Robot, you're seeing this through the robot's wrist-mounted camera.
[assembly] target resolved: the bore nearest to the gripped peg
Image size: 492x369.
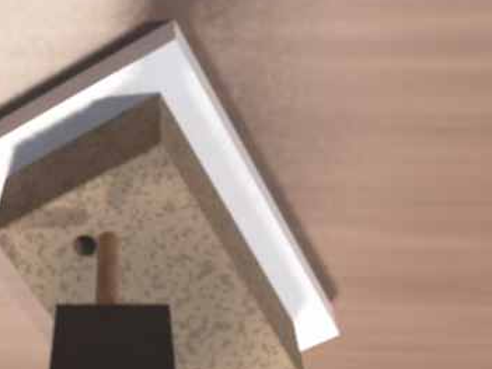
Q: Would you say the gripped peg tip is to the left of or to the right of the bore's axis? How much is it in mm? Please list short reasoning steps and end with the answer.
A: Tip at (108, 240), bore at (84, 246)
Gap along the axis ≈ 10.7 mm
Pushed straight in, it lands at (110, 213)
Its miss has a component of 22.8 px right
Scale that way ≈ 4.92 px/mm
Offset = 22.8 / 4.92 = 4.6 mm
So: right, 4.6 mm
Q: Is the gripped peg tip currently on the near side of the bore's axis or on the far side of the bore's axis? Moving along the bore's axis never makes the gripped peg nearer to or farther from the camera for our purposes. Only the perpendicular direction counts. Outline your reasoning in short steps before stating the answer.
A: Tip at (108, 240), bore at (84, 246)
Gap along the axis ≈ 10.7 mm
Pushed straight in, it lands at (110, 213)
Its miss has a component of 35.1 px to the near side
Scale that way ≈ 4.34 px/mm
Offset = 35.1 / 4.34 = 8.1 mm
So: near side
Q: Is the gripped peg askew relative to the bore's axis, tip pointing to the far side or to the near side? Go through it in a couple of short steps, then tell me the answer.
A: If it were straight, the gripped peg would be seen about 29° from end-on
It's seen about 27° from end-on
Its tail end leans 29 - 27 = 2° to the near side, so its tip points to the far side
So: far side
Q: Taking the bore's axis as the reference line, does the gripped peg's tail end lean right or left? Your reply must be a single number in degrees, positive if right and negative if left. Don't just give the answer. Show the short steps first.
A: Tip at (108, 240)
20 mm back along its center line: (107, 292)
If it were straight, that would be at (104, 296)
The difference has a component of 2.7 px right
At about 5.69 px/mm, that's 2.7 / 5.69 = 0.5 mm
Its tail end leans asin(0.5 / 20) = 1° that way, so its tip points left
So: 1
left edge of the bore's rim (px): (72, 245)
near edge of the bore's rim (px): (85, 235)
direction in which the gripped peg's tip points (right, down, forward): [0.02, -0.56, 0.83]
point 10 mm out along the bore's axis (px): (81, 271)
